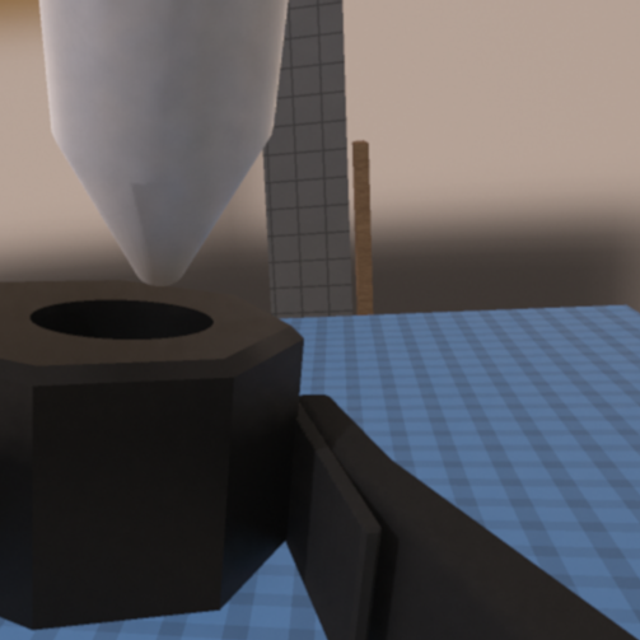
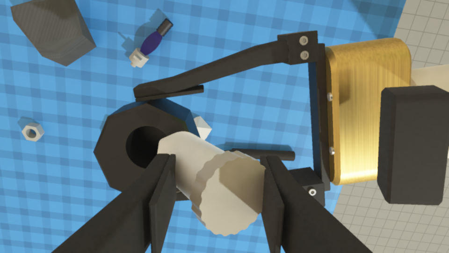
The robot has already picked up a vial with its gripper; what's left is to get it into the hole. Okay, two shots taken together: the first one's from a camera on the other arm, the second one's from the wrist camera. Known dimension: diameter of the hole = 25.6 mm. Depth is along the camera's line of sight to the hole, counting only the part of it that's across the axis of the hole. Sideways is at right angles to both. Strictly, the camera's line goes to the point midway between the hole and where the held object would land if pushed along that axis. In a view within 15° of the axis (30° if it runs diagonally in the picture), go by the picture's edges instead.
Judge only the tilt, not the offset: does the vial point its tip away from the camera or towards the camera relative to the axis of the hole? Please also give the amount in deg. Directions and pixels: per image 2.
away, 18°
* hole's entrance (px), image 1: (121, 317)
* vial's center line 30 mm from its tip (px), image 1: (162, 39)
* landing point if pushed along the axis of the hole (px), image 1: (157, 337)
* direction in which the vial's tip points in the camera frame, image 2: [-0.52, -0.23, 0.82]

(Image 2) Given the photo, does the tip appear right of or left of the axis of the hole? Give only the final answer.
right

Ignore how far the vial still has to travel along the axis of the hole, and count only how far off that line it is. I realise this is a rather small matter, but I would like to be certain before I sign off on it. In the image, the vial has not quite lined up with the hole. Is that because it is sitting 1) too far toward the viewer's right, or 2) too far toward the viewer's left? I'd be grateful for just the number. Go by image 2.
1
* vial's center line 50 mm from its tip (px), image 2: (210, 177)
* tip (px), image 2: (164, 143)

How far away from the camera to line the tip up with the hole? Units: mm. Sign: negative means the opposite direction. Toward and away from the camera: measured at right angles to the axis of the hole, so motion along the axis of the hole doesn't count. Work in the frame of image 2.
10.3

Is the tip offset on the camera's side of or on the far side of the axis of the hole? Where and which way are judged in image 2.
camera's side
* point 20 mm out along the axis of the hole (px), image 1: (125, 171)
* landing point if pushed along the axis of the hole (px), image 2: (166, 138)
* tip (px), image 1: (159, 270)
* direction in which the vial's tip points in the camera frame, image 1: [0.03, 0.70, 0.71]

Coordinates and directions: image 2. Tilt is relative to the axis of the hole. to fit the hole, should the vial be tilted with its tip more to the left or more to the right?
right

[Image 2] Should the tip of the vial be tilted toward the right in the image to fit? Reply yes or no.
yes
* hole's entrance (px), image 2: (148, 147)

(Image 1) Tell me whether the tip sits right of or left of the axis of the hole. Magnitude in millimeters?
right, 4.8 mm

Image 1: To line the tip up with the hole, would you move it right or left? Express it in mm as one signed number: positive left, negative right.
4.8
